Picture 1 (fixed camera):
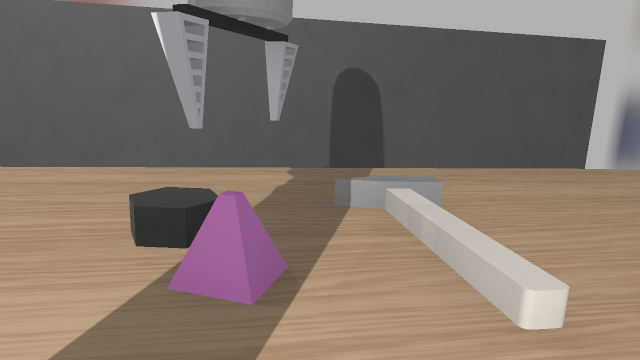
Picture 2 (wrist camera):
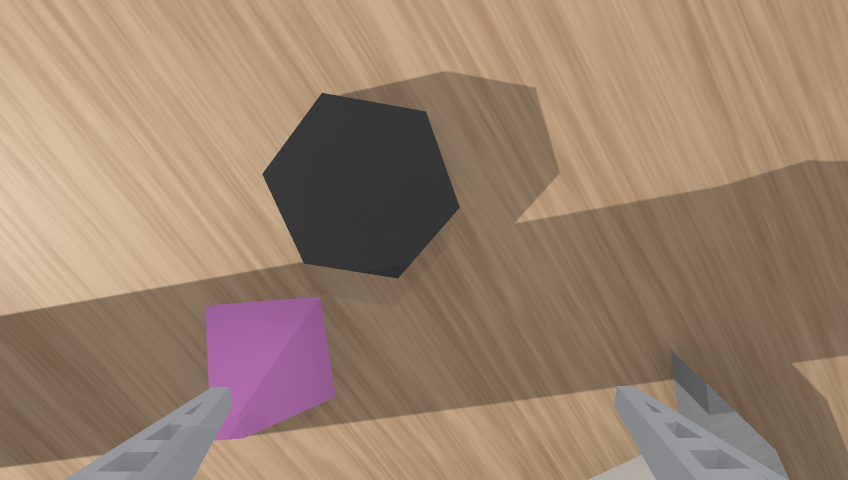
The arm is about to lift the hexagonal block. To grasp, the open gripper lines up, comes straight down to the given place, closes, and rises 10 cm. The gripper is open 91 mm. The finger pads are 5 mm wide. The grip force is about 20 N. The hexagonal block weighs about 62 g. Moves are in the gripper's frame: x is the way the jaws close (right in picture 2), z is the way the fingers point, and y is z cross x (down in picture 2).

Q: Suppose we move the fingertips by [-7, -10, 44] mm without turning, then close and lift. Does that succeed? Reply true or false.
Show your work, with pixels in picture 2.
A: Open fingertips: [261, 287] and [542, 287]
Their height above the table: 33 mm
Way in: clear.
Between the pads: nothing. They close 7 mm short of it.
Answer: false

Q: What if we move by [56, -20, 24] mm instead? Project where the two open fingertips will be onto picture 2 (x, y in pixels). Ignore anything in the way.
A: [460, 280] and [788, 280]

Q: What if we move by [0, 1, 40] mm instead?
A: [281, 323] and [563, 323]

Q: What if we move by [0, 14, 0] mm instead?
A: [237, 447] and [608, 446]
